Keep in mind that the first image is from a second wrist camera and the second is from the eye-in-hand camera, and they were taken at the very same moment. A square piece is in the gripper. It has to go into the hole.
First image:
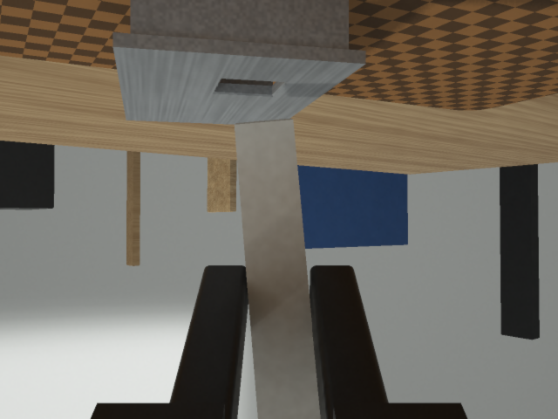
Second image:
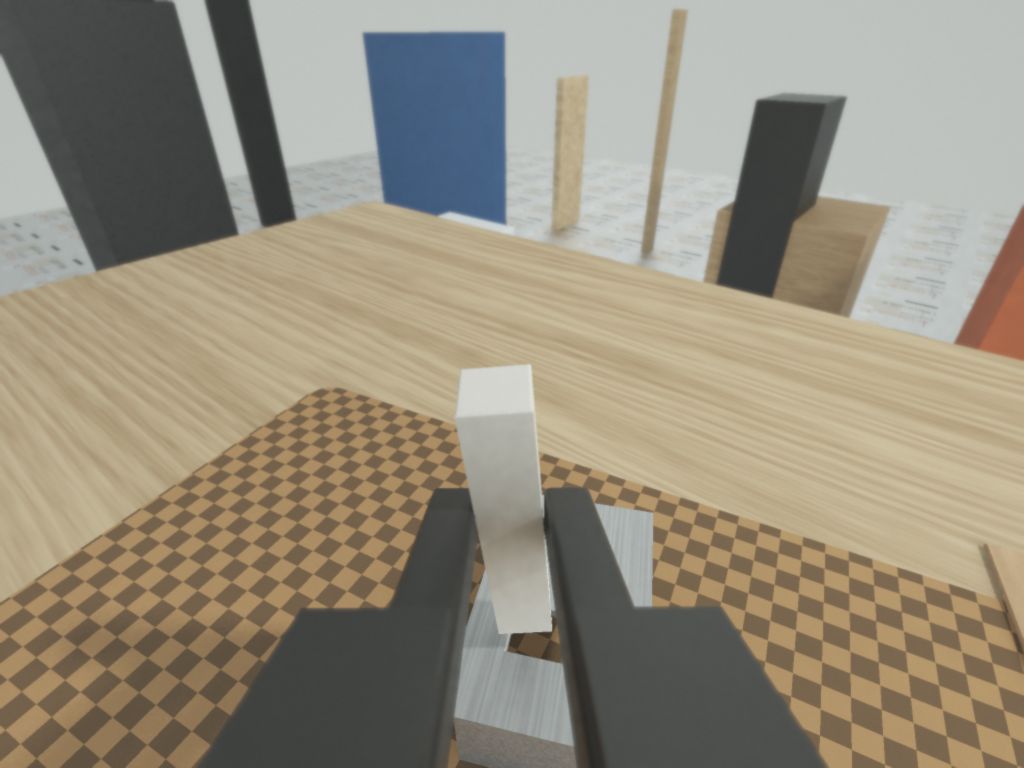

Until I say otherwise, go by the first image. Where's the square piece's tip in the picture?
(264, 127)
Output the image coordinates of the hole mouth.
(248, 88)
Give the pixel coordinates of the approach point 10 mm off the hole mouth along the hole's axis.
(248, 124)
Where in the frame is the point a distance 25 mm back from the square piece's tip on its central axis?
(272, 217)
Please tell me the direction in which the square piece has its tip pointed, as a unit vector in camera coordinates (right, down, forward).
[-0.09, -0.99, 0.11]
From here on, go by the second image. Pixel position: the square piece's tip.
(524, 608)
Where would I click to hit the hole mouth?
(538, 630)
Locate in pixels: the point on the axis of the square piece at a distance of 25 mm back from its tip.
(518, 560)
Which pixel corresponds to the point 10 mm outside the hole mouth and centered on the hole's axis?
(539, 611)
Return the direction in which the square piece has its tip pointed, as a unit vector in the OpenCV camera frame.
[0.09, 0.79, 0.61]
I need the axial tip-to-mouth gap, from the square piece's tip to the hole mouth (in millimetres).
10.9 mm
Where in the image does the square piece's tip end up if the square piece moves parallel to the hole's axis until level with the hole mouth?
(524, 629)
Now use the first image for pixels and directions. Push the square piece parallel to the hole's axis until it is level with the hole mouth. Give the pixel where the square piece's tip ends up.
(264, 88)
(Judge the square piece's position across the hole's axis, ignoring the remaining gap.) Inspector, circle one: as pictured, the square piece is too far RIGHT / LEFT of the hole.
Right
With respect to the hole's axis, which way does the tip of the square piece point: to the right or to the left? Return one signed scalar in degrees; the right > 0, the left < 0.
-4.8
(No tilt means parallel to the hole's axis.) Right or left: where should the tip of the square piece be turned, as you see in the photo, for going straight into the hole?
right
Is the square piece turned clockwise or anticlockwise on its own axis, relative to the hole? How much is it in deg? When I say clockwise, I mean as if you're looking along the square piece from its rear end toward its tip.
Anticlockwise, 13.2°
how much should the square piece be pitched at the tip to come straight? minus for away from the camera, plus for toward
+5.2°
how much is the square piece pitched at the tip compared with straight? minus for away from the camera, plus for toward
-5.2°
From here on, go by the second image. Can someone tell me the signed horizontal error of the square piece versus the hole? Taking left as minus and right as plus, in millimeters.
-4.3 mm
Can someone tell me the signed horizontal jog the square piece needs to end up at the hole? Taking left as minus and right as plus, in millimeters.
+4.3 mm
